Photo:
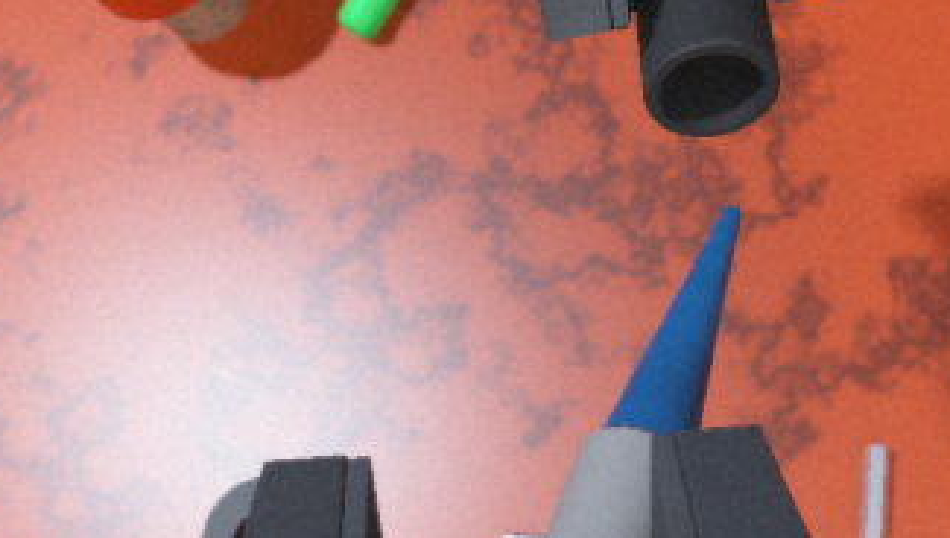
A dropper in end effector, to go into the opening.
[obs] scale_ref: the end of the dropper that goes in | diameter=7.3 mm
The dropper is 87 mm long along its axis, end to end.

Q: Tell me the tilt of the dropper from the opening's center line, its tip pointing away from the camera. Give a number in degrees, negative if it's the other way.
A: 6

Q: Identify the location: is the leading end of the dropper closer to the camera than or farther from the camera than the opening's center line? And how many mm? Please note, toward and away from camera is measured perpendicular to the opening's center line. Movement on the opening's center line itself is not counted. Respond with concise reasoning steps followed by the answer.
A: Tip at [732, 211], opening at [711, 93]
Gap along the axis ≈ 11.2 mm
Pushed straight in, it lands at [719, 114]
Its miss has a component of 22.8 px farther from the camera
Scale that way ≈ 8.15 px/mm
Offset = 22.8 / 8.15 = 2.8 mm
=> farther, 2.8 mm

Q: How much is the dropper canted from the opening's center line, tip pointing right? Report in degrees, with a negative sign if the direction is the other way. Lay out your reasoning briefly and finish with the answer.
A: Tip at [732, 211]
30 mm back along its center line: [626, 503]
If it were straight, that would be at [776, 531]
The difference has a component of 144.1 px left
At about 14.19 px/mm, that's 144.1 / 14.19 = 10.2 mm
Its rear end leans asin(10.2 / 30) = 20° that way, so its tip points right
=> 20
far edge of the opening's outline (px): [716, 129]
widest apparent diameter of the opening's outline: 108 px
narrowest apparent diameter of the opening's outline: 75 px
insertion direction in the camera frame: [0.01, -0.81, 0.59]
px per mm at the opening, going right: 11.9
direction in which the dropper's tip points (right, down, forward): [0.36, -0.75, 0.56]
